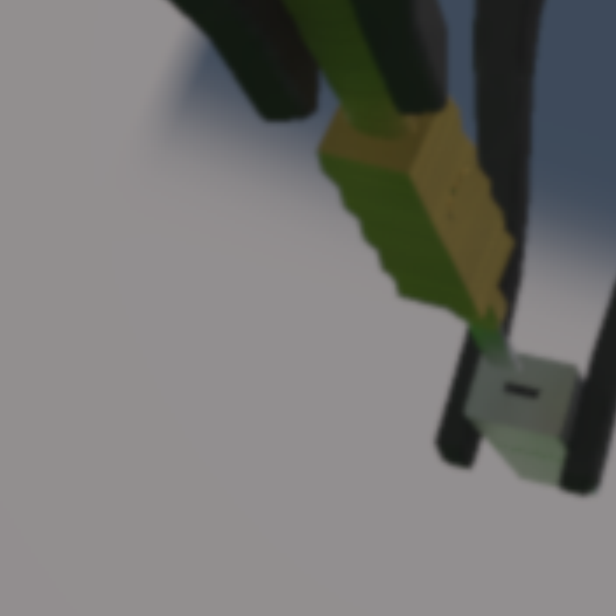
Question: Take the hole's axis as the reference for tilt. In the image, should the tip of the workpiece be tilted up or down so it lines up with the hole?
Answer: up
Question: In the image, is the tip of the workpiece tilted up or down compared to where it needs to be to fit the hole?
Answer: down
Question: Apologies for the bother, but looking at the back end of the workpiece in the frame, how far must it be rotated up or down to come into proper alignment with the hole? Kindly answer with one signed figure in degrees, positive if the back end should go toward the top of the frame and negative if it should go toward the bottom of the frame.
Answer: -6°
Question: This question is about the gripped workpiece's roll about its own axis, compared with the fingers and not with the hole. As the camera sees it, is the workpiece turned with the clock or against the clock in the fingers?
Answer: with
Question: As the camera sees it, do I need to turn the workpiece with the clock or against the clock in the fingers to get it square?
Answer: against
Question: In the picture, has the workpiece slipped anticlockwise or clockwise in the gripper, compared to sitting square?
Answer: clockwise
